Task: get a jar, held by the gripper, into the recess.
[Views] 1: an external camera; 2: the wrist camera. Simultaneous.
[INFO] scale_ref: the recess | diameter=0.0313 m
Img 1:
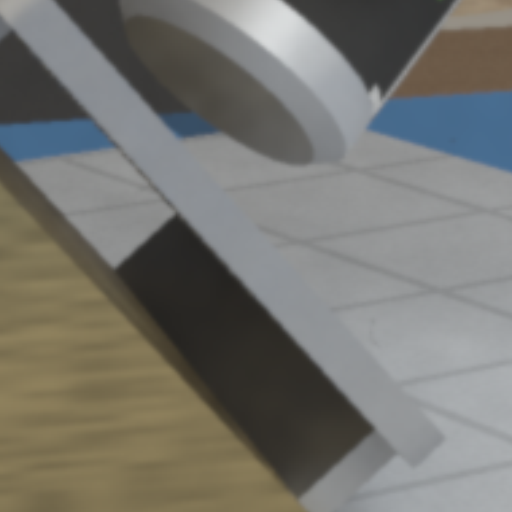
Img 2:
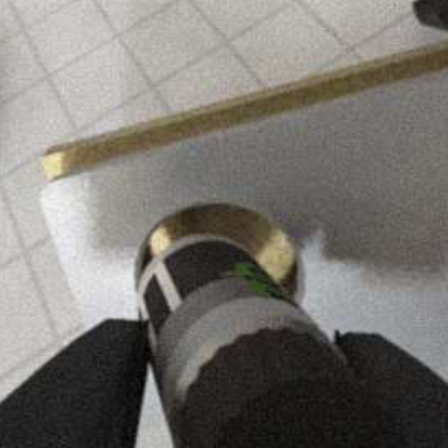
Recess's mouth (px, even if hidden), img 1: [169, 138]
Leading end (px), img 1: [218, 91]
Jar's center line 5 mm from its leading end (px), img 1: [252, 48]
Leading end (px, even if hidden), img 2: [199, 296]
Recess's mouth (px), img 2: [218, 281]
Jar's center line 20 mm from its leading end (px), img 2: [227, 344]
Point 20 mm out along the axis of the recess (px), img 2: [218, 345]
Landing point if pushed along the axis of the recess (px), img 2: [201, 279]
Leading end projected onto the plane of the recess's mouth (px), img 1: [168, 137]
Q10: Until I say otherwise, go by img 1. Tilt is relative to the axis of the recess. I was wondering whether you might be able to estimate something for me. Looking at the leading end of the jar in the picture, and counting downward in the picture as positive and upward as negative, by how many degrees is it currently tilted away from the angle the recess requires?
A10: +10°
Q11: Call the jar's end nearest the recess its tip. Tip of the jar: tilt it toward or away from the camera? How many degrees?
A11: Away, 14°
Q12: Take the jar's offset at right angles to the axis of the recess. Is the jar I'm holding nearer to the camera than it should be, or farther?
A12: It's nearer than it should be.
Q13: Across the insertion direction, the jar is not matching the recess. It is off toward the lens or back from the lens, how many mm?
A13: Toward the lens, 3 mm.
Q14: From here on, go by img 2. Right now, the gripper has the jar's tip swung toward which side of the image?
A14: Left
